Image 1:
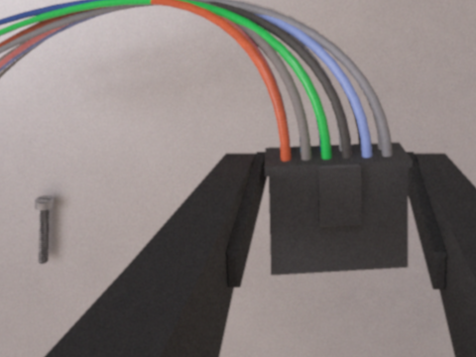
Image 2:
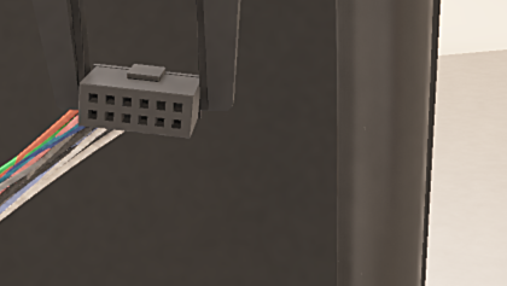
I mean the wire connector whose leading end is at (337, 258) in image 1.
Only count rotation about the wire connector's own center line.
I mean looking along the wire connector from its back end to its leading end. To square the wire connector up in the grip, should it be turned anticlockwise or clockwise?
clockwise

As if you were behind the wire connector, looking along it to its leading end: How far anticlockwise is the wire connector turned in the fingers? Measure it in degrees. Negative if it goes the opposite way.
6

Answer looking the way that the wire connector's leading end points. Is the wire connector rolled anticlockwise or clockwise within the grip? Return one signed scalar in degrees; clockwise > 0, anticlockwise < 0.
-6

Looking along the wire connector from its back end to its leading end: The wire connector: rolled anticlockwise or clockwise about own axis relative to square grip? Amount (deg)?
anticlockwise, 6°
